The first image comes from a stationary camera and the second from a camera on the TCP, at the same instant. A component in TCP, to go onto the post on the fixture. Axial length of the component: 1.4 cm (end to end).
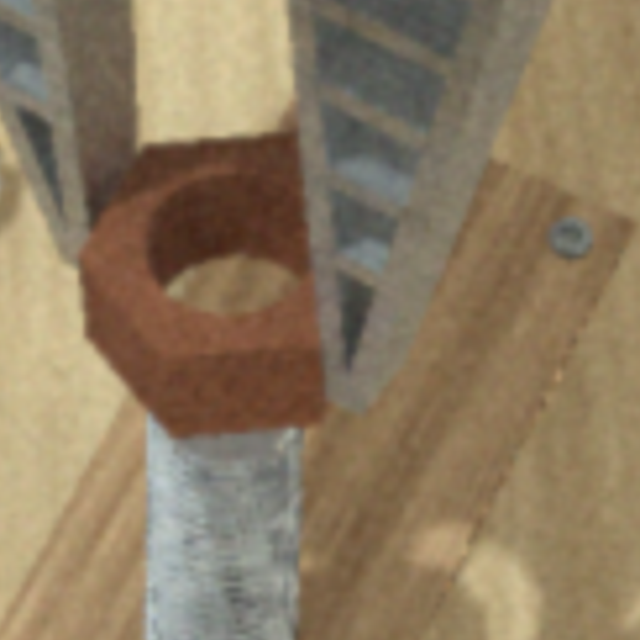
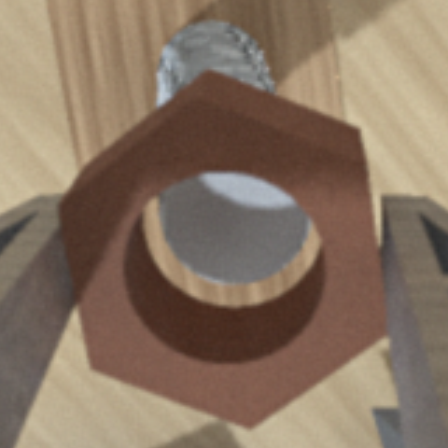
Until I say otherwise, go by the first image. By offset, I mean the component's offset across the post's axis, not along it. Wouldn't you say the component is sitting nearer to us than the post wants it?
No

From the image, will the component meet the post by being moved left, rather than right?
Yes

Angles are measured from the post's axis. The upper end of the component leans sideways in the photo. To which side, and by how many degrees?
Left, 3°

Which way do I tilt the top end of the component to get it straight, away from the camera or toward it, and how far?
Toward the camera, 8 degrees

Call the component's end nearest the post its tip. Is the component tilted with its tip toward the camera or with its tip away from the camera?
It's tilted 8° with its tip toward the camera.
